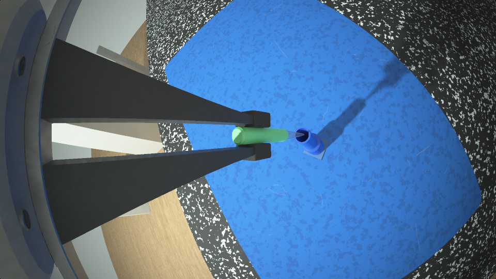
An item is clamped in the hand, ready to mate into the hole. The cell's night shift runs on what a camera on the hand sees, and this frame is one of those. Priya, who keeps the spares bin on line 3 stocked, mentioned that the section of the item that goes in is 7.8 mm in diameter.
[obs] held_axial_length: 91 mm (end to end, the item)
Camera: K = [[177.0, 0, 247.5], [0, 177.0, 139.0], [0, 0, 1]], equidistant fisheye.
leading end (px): [303, 134]
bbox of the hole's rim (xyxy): [295, 128, 308, 142]
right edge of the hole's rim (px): [308, 134]
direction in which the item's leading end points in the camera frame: [0.64, -0.03, 0.77]

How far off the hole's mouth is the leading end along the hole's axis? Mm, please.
Can't tell exactly from this far: about 0 to 11 mm. A closer look would help.
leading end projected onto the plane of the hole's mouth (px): [304, 135]
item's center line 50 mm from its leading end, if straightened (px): [286, 120]

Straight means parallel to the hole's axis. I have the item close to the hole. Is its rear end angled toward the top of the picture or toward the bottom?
Bottom

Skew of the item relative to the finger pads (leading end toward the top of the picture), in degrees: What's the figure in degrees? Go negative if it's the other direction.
0

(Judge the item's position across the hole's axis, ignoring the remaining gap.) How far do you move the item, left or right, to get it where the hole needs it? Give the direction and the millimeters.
2.4 mm left

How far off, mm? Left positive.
-2.4 mm

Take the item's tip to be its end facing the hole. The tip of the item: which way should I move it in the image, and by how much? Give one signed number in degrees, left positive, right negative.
9°

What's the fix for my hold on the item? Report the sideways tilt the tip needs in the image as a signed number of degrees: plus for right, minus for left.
-9°
